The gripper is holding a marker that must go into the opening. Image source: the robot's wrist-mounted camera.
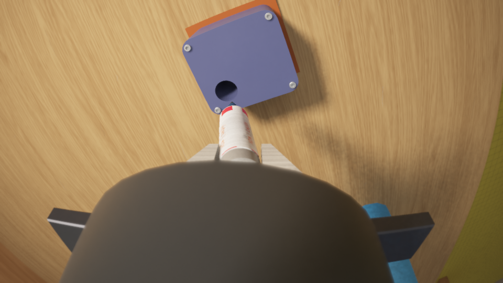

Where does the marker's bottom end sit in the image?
(231, 102)

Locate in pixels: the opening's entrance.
(226, 91)

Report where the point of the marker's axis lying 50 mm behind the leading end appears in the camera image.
(235, 128)

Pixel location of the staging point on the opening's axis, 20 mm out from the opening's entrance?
(223, 102)

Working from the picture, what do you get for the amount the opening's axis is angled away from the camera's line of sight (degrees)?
24°

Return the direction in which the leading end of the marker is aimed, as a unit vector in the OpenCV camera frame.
[-0.11, -0.41, 0.91]

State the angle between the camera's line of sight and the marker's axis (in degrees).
16°

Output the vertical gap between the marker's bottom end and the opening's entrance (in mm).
22 mm

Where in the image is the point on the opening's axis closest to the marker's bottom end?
(223, 103)

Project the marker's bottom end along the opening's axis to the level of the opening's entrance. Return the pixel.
(234, 90)

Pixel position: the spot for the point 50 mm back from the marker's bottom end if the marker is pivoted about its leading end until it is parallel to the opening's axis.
(225, 143)

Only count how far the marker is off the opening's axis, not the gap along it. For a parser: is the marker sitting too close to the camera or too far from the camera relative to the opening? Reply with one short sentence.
It is too close to the camera.

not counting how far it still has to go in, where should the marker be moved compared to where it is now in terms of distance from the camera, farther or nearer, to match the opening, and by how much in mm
farther, 2 mm

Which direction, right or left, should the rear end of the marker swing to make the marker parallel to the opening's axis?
left

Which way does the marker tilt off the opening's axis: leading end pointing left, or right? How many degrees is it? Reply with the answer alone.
left, 4°

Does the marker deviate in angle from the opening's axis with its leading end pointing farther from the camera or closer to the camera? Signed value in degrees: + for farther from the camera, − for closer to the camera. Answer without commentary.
11

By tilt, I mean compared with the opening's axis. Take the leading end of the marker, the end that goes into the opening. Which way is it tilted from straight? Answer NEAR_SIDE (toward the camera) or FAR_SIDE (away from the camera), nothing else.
FAR_SIDE

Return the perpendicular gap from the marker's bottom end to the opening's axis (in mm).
6 mm

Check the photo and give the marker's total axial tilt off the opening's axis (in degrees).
12°
